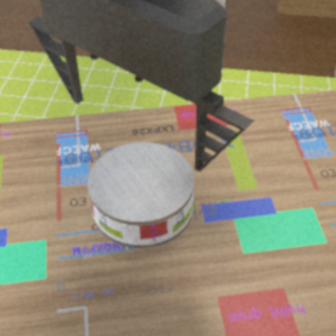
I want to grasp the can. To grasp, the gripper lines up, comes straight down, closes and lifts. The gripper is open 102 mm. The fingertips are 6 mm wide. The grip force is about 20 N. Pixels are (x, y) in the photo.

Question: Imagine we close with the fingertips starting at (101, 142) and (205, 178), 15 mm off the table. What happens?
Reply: A finger catches its edge, and pushes it aside.
